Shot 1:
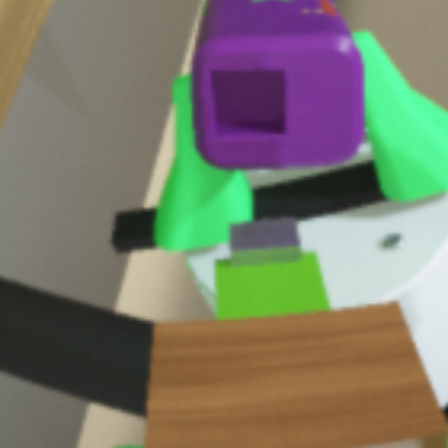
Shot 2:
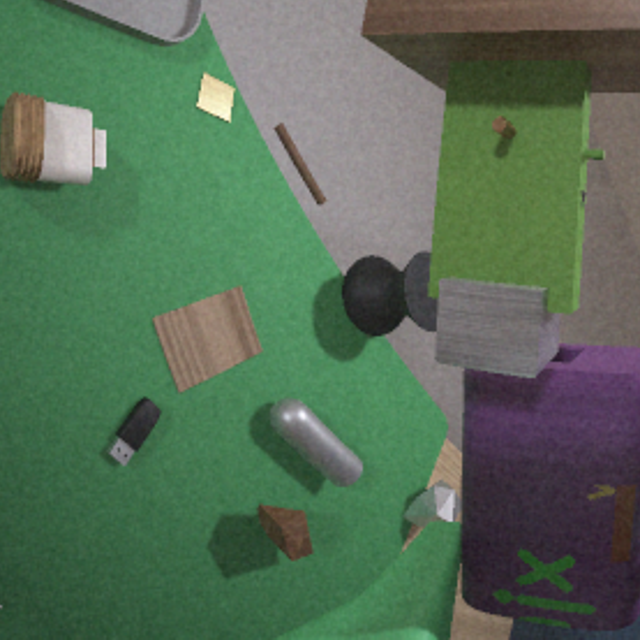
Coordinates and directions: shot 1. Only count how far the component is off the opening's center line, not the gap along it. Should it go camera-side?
Yes.

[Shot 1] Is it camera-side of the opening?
No.

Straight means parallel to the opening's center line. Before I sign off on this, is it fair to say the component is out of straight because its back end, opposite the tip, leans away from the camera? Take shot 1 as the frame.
Yes

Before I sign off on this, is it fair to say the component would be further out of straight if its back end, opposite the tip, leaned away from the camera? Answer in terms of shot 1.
Yes

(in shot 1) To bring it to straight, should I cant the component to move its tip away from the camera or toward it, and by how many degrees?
Tip away from the camera, 2°

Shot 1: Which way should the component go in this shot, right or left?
It should go left.

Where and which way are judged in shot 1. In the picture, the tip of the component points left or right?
left

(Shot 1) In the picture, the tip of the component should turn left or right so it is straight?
right

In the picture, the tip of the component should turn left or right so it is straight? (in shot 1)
right
